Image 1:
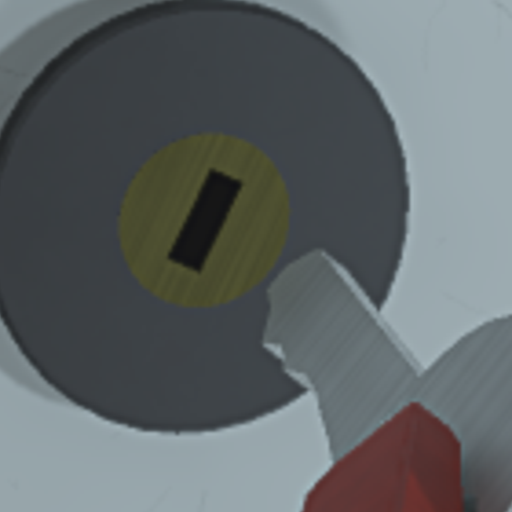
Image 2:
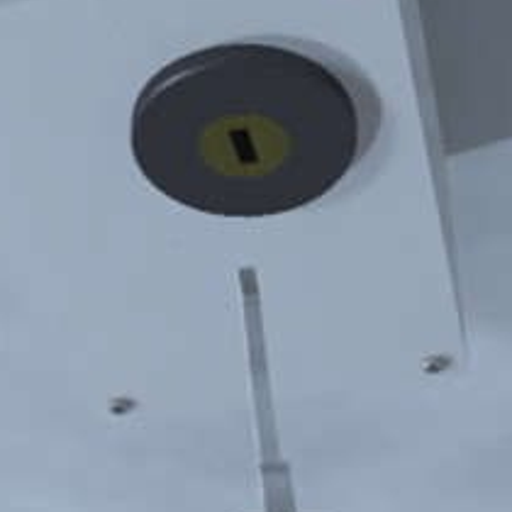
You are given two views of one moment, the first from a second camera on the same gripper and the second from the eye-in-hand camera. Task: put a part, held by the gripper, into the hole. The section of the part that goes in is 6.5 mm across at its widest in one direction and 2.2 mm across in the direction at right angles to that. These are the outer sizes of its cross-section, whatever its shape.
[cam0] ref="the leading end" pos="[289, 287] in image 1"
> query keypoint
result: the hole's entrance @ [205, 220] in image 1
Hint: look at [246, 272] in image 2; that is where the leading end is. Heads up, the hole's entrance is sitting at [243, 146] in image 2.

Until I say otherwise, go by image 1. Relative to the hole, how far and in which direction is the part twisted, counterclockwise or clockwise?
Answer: It's twisted 14° clockwise.

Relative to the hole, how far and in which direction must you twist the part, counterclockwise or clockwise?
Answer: Twist it 14° counterclockwise.

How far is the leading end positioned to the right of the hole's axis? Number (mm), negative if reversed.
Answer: 0

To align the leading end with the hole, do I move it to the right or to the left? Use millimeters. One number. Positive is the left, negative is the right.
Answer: 0

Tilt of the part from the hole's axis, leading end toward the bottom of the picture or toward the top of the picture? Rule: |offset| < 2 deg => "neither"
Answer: neither

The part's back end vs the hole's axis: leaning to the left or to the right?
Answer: left

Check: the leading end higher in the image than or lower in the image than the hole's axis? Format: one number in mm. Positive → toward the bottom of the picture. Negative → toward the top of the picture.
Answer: -1

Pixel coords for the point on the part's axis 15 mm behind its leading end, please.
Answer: [336, 355]

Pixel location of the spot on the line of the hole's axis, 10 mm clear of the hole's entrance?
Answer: [240, 257]

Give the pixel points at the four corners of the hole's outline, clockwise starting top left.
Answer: [210, 167], [244, 182], [200, 273], [166, 258]

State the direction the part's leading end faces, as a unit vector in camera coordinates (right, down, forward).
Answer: [-0.24, -0.02, 0.97]

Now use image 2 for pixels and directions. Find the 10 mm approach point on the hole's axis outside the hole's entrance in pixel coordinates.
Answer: [243, 202]

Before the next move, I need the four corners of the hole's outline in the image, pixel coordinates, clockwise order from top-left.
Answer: [227, 130], [247, 126], [259, 161], [240, 164]

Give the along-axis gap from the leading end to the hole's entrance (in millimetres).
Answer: 21

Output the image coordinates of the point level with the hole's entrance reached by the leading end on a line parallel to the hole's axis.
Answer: [246, 150]

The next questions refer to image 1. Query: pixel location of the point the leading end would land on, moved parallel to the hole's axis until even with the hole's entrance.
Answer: [209, 207]
